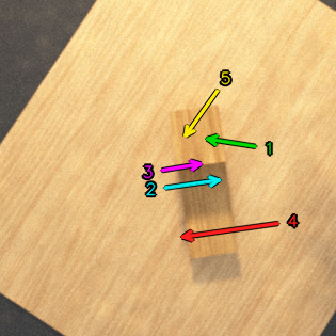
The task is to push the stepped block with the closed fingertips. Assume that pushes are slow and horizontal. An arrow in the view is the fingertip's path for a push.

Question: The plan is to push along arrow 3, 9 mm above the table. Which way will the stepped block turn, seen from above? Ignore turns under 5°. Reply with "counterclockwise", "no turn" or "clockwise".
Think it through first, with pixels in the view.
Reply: The push goes from [162, 170] to [200, 163].
In the view, it goes mostly right.
The center of mass is at [201, 163].
The push's line passes through the center of mass.
Pushing right, through the center of mass, slides it with almost no turn.
Answer: no turn
